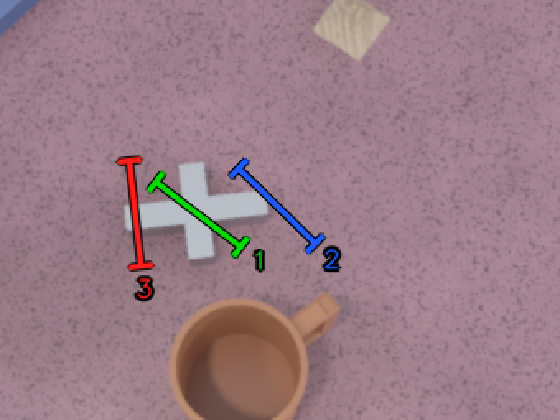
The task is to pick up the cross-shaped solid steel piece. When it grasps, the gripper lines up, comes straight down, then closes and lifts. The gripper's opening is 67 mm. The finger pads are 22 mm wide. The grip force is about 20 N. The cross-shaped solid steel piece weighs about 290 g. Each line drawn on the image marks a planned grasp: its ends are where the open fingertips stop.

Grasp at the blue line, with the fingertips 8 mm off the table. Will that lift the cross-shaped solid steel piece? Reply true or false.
false
